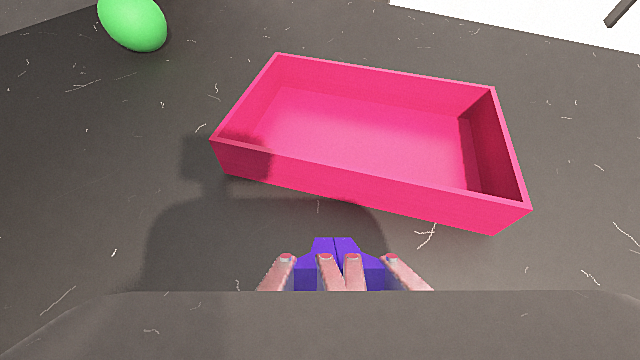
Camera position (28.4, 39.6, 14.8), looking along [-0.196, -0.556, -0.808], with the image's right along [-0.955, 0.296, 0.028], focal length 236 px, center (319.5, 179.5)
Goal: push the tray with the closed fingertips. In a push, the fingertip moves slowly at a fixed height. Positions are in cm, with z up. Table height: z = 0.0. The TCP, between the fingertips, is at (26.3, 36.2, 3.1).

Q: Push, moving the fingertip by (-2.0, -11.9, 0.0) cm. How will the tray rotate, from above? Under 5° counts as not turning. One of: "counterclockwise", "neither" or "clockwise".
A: clockwise

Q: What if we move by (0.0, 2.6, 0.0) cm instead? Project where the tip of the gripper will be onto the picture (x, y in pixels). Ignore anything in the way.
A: (352, 312)

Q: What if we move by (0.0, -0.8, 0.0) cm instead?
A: (327, 241)

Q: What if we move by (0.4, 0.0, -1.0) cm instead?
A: (323, 264)

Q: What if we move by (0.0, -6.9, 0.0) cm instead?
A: (298, 156)

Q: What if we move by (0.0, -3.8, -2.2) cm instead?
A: (311, 212)
